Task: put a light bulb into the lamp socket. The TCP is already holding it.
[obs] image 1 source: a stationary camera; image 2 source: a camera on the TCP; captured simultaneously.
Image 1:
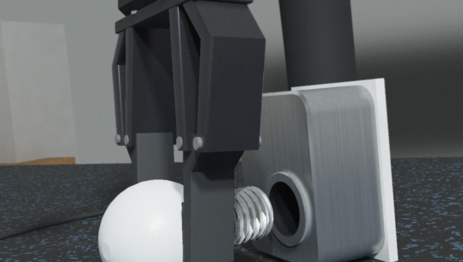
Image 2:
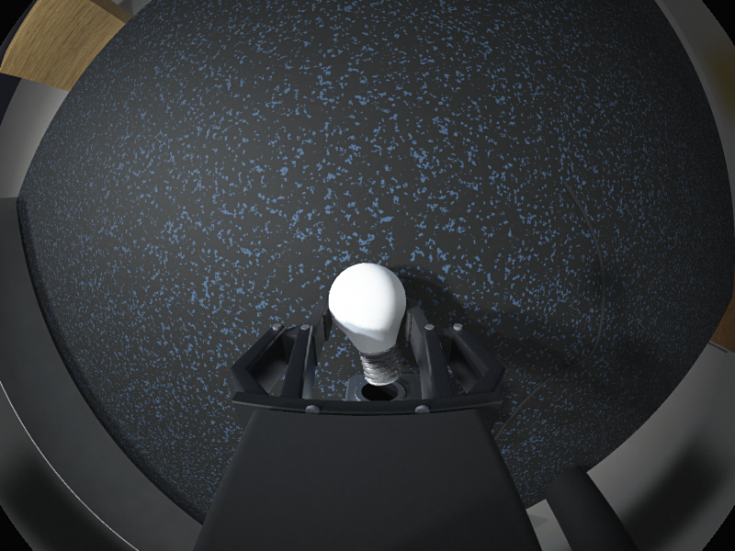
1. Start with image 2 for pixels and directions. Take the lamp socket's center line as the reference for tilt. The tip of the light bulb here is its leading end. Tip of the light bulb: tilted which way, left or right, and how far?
12° to the right

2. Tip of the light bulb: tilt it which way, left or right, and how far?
12° to the left

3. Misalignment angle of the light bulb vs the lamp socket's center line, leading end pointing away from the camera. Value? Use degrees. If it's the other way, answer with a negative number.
1

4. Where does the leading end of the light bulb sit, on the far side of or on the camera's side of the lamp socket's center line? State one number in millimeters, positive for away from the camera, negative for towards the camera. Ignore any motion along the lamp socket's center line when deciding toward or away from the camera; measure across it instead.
-1

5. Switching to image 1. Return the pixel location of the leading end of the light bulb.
(256, 212)

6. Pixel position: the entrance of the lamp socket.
(283, 208)

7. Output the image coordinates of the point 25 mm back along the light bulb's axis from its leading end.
(215, 222)

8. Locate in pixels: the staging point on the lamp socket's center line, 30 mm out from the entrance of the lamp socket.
(229, 220)

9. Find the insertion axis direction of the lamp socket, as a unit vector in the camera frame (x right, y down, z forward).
[0.88, -0.11, 0.47]

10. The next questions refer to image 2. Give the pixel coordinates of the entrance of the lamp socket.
(379, 391)

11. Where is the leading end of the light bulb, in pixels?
(383, 375)

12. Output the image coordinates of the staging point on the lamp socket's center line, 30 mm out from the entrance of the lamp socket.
(380, 355)

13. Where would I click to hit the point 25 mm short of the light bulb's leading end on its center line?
(376, 344)

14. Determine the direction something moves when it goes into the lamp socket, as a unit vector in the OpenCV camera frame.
[0.00, 0.98, 0.20]

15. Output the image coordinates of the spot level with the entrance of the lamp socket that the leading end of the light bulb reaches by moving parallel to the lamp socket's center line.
(383, 391)

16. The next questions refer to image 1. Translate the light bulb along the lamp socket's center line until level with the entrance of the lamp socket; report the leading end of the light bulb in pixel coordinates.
(281, 207)
